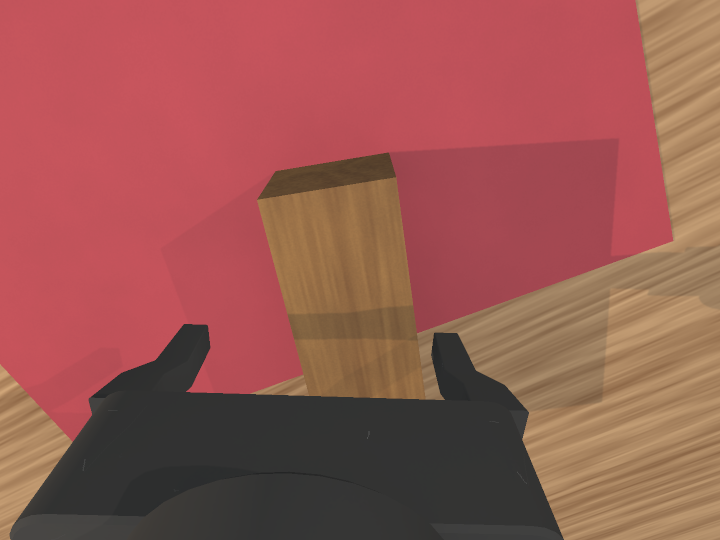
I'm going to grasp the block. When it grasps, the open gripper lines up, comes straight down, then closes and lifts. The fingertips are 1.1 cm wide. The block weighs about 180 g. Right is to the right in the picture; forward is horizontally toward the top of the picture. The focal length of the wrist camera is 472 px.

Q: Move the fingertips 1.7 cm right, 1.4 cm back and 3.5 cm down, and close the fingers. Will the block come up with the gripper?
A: Yes.
